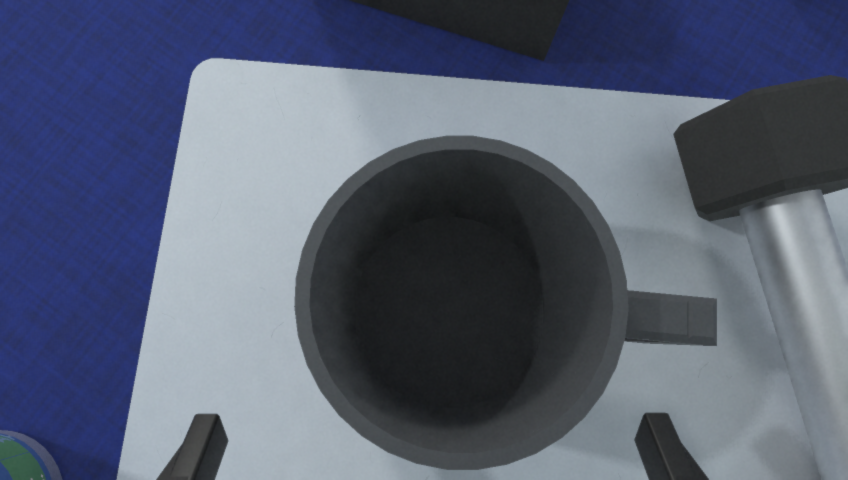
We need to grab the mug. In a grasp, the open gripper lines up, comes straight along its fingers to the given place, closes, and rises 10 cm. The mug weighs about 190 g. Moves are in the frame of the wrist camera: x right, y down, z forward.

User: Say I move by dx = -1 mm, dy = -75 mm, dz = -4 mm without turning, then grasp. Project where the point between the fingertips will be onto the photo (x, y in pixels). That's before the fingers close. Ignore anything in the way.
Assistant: (425, 110)

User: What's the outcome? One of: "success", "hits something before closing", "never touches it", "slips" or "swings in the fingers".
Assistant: never touches it
